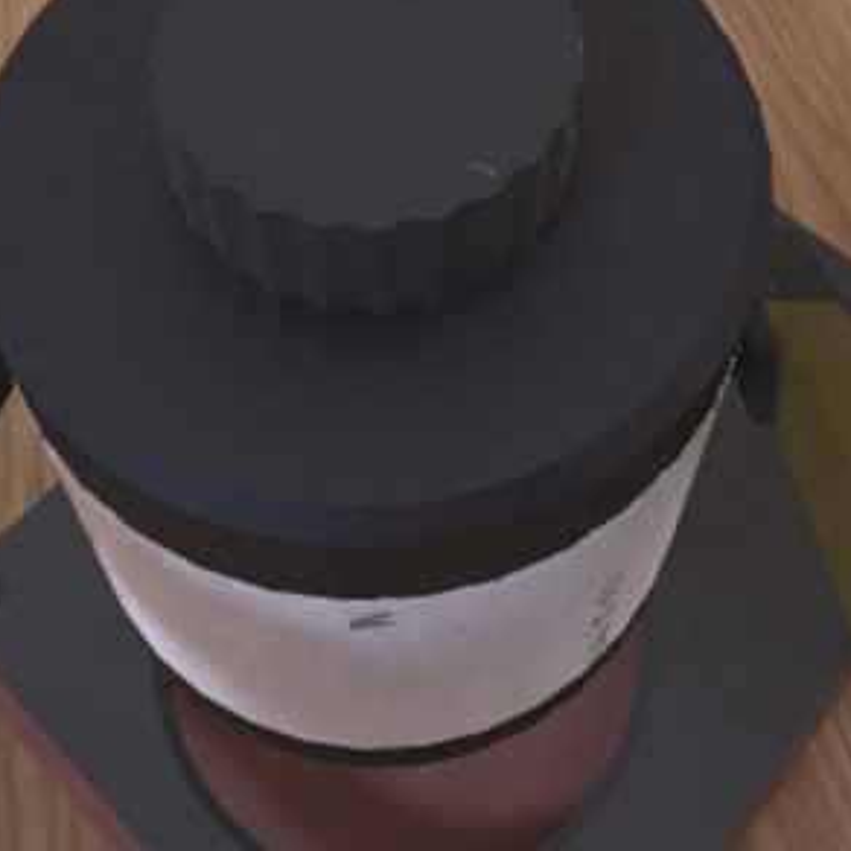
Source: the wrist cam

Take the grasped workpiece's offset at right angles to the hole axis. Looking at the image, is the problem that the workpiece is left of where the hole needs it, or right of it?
It's left of it.
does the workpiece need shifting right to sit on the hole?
yes
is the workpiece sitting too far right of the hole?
no
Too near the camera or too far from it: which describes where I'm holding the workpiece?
Too near the camera.
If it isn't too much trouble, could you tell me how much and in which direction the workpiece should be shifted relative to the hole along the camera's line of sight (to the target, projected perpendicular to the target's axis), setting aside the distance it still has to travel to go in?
1.4 mm away from the camera
